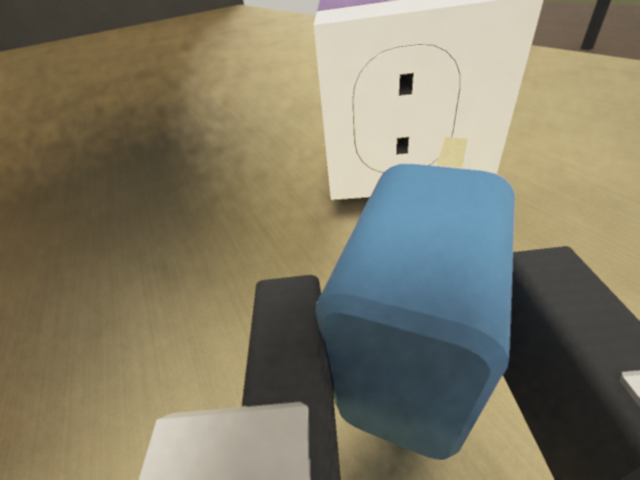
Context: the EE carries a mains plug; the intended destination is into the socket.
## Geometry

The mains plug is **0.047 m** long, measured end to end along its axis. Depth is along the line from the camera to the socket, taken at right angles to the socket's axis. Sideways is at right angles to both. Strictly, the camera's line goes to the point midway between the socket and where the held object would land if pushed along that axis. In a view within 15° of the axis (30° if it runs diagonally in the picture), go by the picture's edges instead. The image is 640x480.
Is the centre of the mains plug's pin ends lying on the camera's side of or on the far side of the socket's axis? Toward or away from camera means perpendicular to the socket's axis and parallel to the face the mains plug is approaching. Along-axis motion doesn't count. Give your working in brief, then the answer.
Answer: Tip at [446, 196], socket at [404, 117]
Gap along the axis ≈ 58.5 mm
Pushed straight in, it lands at [404, 104]
Its miss has a component of 11.1 px towards the camera
Scale that way ≈ 2.68 px/mm
Offset = 11.1 / 2.68 = 4.1 mm
Answer: camera's side
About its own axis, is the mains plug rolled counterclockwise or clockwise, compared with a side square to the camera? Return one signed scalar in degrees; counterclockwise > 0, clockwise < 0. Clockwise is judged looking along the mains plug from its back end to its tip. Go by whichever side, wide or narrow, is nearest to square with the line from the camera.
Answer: 4
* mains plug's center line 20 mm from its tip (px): [429, 260]
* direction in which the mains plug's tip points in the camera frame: [0.40, -0.67, 0.63]
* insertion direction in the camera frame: [0.05, -0.66, 0.75]
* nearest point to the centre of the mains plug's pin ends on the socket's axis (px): [444, 213]
